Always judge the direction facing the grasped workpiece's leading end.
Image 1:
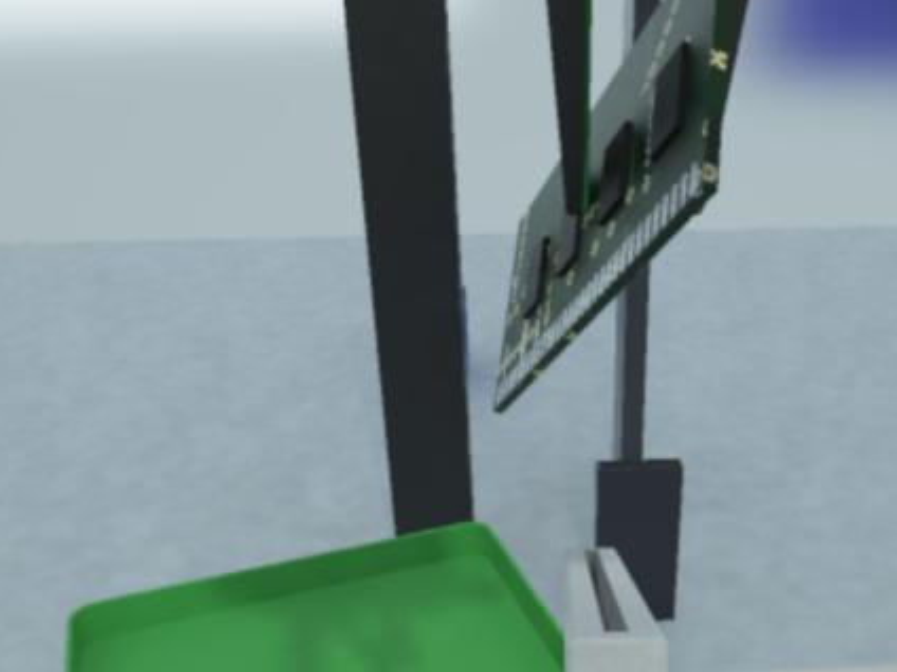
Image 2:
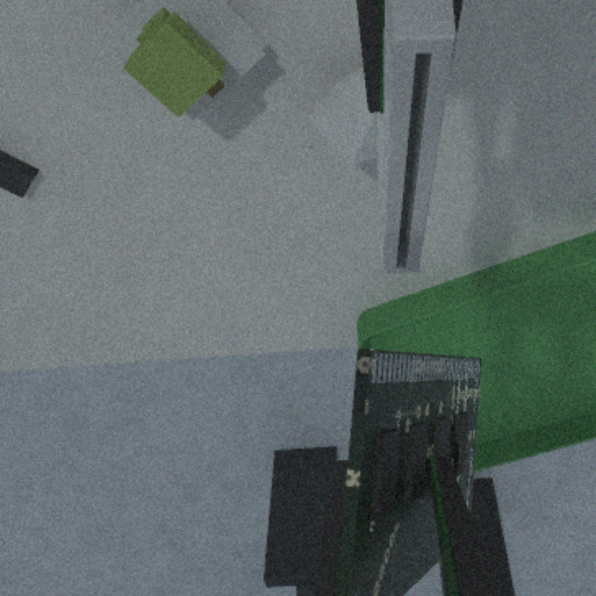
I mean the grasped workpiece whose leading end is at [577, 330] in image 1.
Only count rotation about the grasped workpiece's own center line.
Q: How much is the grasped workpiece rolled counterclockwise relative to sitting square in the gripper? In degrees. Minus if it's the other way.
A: -21

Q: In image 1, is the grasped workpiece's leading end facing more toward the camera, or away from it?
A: Toward
